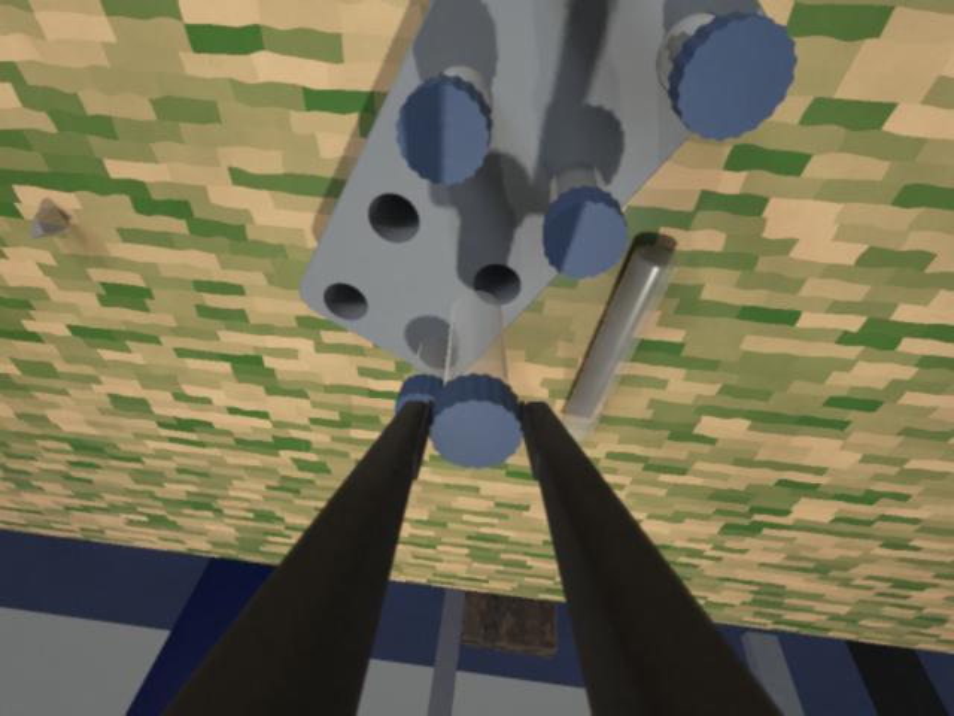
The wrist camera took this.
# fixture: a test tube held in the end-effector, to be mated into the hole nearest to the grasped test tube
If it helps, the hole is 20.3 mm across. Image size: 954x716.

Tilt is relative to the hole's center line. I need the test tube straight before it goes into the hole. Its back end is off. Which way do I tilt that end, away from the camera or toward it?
Away from the camera.

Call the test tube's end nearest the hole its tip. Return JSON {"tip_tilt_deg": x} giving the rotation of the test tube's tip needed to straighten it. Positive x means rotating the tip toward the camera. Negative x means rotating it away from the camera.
{"tip_tilt_deg": 9}

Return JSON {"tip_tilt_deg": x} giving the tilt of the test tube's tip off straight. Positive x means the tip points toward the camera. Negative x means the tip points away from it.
{"tip_tilt_deg": -9}

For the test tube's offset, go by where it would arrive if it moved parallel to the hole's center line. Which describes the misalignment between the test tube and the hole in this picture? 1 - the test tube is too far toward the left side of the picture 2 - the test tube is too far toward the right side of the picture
1

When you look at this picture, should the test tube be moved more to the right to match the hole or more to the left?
right

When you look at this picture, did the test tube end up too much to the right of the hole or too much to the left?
left

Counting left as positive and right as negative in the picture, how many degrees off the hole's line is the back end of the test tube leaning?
-5°

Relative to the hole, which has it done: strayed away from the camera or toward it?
away

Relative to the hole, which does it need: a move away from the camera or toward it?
toward

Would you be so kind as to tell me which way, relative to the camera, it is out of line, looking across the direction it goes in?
Away from the camera
